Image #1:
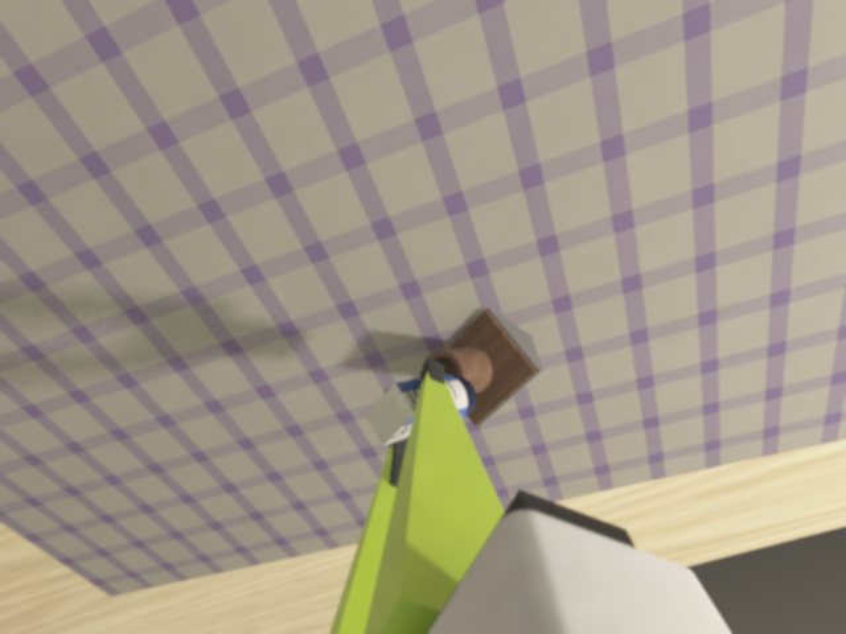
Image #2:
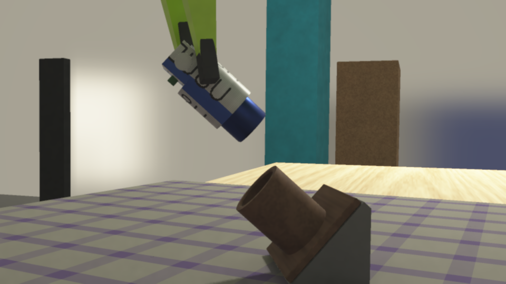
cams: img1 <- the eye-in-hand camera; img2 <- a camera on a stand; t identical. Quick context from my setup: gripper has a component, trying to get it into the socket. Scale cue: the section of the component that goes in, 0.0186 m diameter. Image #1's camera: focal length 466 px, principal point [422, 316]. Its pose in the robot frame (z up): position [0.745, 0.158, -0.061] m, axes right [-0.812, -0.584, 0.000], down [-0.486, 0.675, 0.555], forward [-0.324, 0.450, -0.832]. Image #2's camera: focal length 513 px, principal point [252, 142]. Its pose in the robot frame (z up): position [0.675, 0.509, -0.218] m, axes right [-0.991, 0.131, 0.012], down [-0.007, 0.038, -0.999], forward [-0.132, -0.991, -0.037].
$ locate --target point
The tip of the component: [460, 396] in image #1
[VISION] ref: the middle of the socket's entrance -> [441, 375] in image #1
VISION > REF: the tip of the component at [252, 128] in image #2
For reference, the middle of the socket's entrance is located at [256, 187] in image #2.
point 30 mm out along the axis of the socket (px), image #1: [405, 382]
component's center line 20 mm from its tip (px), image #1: [434, 402]
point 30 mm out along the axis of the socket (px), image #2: [206, 142]
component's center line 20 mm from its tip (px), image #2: [221, 99]
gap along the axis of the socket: 17.7 mm
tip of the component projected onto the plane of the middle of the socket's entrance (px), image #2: [280, 153]
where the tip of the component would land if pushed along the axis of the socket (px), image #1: [479, 391]

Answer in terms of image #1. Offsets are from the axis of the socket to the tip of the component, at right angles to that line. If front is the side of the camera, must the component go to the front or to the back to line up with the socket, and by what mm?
To the back, 20.4 mm.
